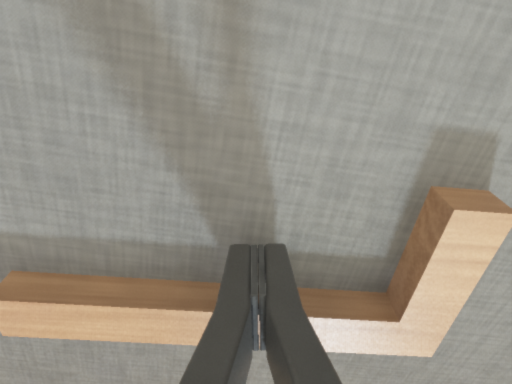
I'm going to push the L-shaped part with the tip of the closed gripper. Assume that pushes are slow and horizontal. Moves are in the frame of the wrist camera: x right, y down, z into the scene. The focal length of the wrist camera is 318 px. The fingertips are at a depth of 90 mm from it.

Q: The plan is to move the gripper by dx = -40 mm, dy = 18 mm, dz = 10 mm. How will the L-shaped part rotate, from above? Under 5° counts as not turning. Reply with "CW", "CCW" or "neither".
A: CCW

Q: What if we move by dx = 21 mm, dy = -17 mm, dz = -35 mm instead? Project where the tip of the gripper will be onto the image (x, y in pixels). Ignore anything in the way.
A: [379, 228]

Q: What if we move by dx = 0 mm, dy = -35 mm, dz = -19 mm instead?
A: [258, 136]

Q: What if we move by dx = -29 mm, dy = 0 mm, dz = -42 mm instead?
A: [71, 342]
